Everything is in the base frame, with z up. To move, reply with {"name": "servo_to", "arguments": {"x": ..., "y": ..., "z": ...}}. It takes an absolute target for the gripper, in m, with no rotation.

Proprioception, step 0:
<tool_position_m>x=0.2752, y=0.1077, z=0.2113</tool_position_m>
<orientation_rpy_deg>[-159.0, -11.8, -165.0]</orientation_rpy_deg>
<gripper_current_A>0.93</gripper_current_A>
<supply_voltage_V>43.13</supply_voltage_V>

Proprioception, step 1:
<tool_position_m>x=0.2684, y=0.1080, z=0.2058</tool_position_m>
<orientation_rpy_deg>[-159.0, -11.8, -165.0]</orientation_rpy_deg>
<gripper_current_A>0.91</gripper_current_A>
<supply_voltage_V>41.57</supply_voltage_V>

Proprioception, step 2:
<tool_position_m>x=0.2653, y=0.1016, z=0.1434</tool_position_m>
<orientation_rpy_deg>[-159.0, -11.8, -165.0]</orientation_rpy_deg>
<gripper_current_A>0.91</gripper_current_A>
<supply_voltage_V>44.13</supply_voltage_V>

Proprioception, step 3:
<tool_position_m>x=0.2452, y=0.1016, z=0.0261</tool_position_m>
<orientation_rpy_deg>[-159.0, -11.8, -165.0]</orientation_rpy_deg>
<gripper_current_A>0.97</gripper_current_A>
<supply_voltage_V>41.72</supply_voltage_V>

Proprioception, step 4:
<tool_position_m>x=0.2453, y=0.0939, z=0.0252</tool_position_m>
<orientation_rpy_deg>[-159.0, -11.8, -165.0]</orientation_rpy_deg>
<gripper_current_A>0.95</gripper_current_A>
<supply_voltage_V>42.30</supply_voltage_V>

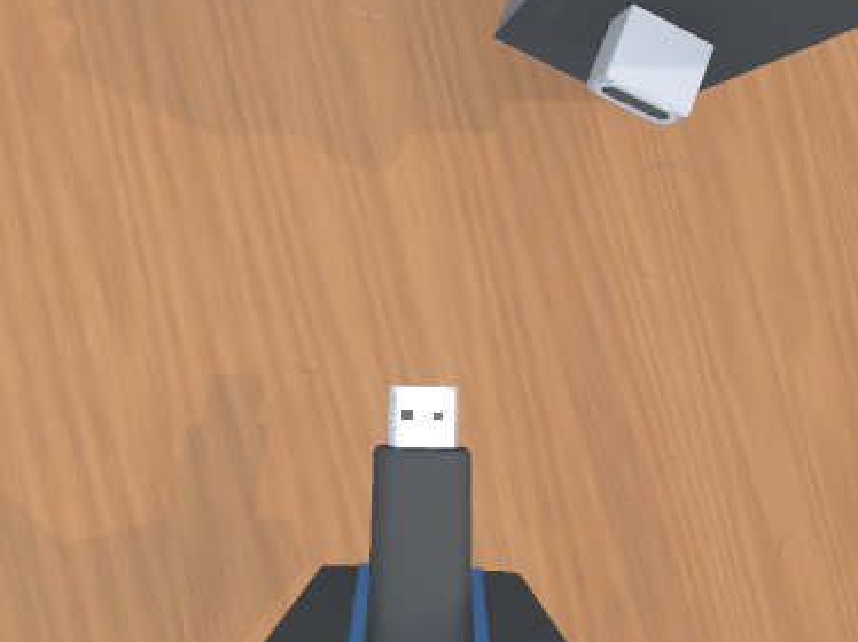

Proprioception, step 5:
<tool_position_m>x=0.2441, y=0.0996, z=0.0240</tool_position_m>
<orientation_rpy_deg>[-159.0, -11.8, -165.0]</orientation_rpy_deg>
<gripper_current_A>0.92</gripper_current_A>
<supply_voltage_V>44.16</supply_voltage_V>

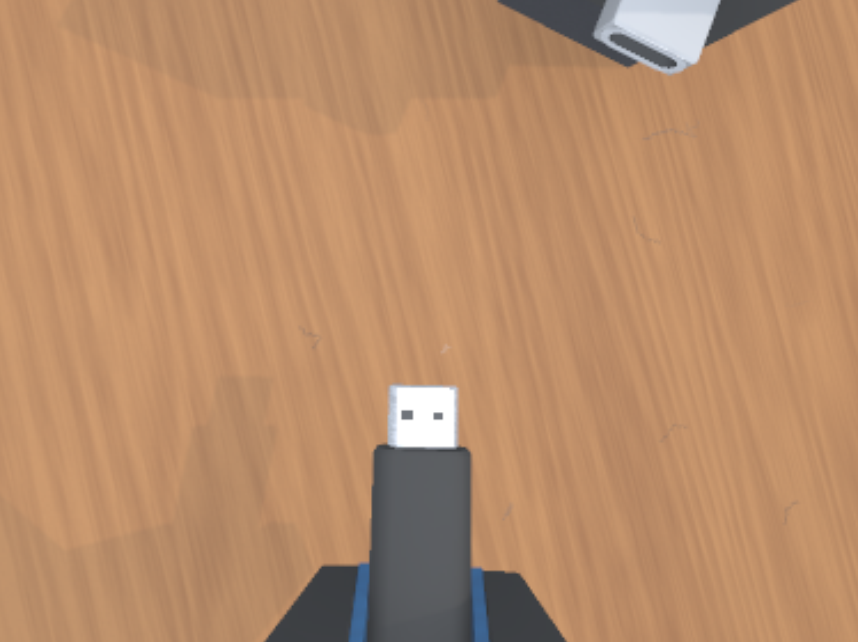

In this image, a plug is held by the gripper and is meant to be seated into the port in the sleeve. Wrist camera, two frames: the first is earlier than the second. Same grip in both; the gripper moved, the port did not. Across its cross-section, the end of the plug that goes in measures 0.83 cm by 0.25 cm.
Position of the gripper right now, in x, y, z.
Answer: x=0.2441, y=0.0996, z=0.0240

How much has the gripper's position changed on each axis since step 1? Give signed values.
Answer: x=-0.0243, y=-0.0084, z=-0.1818

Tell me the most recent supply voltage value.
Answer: 44.16 V

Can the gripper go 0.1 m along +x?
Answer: {"name": "servo_to", "arguments": {"x": 0.3441, "y": 0.0996, "z": 0.0240}}
